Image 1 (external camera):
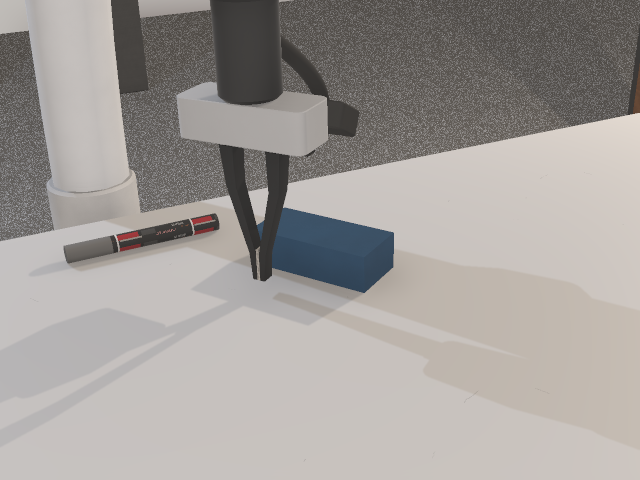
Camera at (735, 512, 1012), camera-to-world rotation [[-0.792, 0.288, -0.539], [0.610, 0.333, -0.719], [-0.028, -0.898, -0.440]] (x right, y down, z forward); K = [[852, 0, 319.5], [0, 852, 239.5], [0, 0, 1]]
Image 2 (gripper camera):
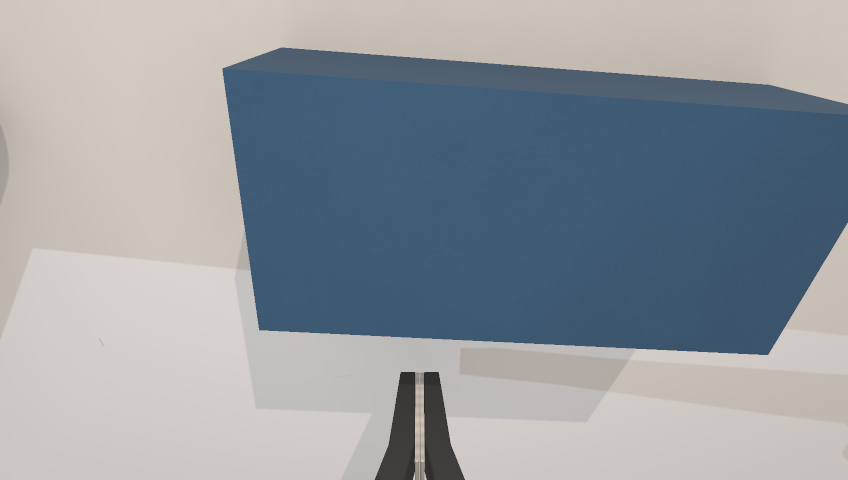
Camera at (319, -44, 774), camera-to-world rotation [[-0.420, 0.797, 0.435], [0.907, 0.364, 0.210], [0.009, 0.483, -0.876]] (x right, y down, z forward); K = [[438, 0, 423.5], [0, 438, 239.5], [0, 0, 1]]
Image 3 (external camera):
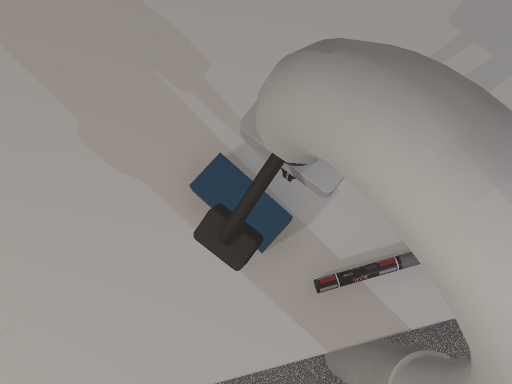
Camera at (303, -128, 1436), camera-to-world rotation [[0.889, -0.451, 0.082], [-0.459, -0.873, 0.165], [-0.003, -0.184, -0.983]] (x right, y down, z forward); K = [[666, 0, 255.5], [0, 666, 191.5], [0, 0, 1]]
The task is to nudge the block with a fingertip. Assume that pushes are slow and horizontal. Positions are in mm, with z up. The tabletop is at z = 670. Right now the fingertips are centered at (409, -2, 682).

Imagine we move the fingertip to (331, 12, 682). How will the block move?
It slides, and turns counterclockwise by about 25° (seen from above).

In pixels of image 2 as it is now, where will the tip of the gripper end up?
(626, 173)
